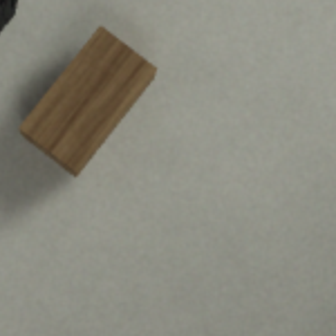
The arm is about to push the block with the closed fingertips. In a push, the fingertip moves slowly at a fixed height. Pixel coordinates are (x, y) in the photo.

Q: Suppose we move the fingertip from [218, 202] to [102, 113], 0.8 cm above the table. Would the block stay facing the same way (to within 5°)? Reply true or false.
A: true
